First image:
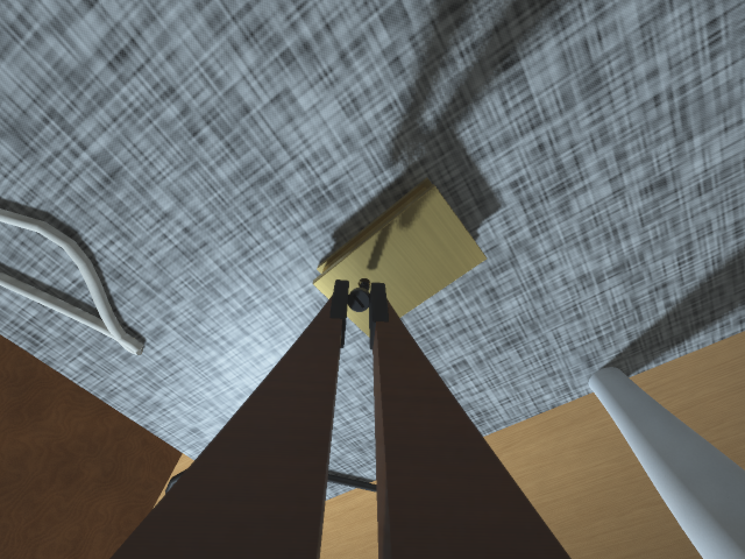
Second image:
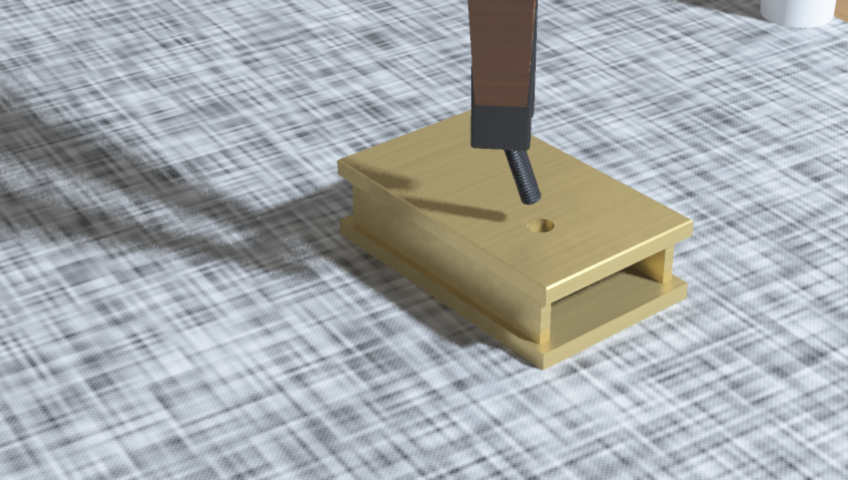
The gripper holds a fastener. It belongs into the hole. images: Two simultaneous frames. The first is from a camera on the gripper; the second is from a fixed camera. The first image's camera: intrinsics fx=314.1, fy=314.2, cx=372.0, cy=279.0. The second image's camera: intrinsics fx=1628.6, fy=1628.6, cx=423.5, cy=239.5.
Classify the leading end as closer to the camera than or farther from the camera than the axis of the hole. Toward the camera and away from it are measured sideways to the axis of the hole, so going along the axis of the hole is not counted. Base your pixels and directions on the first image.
closer

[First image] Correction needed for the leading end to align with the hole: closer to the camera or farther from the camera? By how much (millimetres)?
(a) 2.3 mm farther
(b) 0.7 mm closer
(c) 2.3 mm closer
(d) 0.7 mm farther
a

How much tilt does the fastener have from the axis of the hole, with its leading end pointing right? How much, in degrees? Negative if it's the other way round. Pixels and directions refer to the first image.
5

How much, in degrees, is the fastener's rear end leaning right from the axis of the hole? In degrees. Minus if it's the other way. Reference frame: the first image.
-5

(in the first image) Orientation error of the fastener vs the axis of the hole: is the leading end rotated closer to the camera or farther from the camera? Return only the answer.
farther

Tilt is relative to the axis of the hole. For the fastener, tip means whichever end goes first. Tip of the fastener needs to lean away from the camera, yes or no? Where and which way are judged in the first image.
No
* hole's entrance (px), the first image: (364, 283)
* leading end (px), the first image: (365, 286)
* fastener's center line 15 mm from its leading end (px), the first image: (362, 292)
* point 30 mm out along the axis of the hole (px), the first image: (364, 316)
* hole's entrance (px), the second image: (540, 225)
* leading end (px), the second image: (531, 198)
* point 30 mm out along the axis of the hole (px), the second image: (544, 110)
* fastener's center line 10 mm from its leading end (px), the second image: (519, 164)
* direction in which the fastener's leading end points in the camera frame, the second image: [0.30, 0.77, 0.56]
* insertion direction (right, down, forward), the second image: [0.01, 0.86, 0.52]
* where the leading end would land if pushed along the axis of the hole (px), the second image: (530, 224)
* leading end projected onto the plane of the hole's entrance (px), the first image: (365, 279)
